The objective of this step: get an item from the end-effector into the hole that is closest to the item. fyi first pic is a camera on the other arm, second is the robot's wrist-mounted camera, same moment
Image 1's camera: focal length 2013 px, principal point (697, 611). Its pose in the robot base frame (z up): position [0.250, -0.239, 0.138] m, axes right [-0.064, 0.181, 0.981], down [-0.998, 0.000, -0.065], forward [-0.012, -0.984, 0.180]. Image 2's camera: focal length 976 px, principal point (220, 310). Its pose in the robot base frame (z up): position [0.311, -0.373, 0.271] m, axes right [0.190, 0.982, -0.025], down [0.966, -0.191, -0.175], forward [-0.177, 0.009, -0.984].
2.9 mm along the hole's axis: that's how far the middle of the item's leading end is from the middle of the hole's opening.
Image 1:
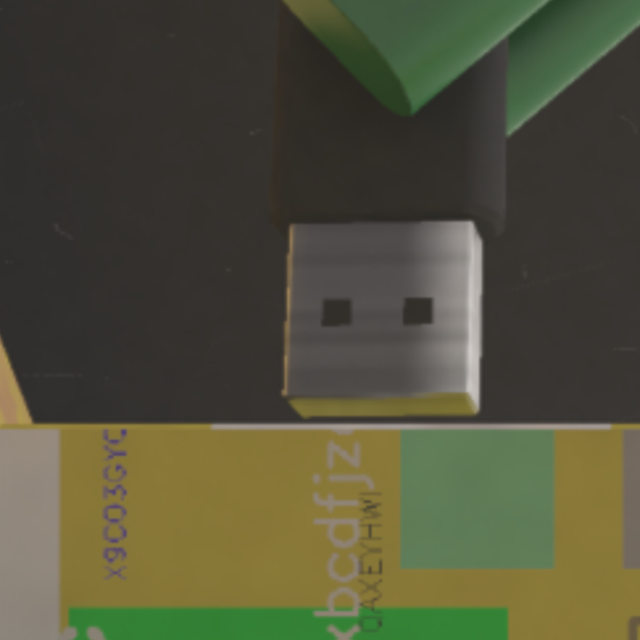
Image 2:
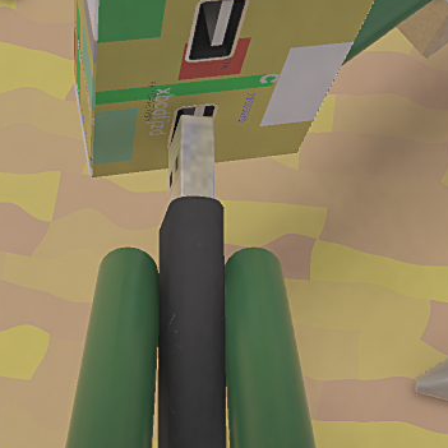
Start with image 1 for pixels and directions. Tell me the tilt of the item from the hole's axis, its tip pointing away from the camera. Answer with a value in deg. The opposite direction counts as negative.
-10
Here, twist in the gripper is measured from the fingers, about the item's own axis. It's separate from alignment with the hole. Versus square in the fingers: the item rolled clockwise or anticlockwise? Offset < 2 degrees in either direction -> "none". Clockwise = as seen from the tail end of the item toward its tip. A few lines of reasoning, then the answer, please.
Across its tip, its midline runs from (291, 408) to (474, 405)
Square in the fingers, that would run from (288, 404) to (475, 410)
So it's rolled about 9° clockwise
Final answer: clockwise
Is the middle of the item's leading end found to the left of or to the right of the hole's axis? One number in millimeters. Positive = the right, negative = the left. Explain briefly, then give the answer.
Tip at (382, 407), hole at (316, 450)
Gap along the axis ≈ 2.9 mm
Pushed straight in, it lands at (382, 452)
Its miss has a component of 66.1 px to the right
Scale that way ≈ 15.7 px/mm
Offset = 66.1 / 15.7 = 4.2 mm
Final answer: 4.2
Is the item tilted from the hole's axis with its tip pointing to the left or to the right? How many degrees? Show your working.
Tip at (382, 407)
10 mm back along its center line: (386, 260)
If it were straight, that would be at (382, 253)
The difference has a component of 4.9 px to the right
At about 15.49 px/mm, that's 4.9 / 15.49 = 0.3 mm
Its tail end leans asin(0.3 / 10) = 2° that way, so its tip points to the left
Final answer: left, 2 degrees
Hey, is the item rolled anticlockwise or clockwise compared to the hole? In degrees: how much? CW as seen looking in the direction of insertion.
clockwise, 3 degrees
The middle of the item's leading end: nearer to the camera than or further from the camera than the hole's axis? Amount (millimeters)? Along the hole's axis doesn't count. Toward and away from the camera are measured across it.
further, 0.5 mm
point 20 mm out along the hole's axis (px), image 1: (316, 140)
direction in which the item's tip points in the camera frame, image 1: [0.00, 0.98, -0.18]
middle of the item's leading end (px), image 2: (190, 134)
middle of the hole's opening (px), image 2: (191, 127)
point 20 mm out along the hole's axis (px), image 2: (217, 259)
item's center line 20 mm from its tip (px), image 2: (190, 272)
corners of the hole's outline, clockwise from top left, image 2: (177, 108), (215, 104), (204, 144), (169, 148)
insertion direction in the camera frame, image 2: [-0.19, -0.95, 0.24]
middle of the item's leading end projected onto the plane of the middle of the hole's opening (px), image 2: (186, 115)
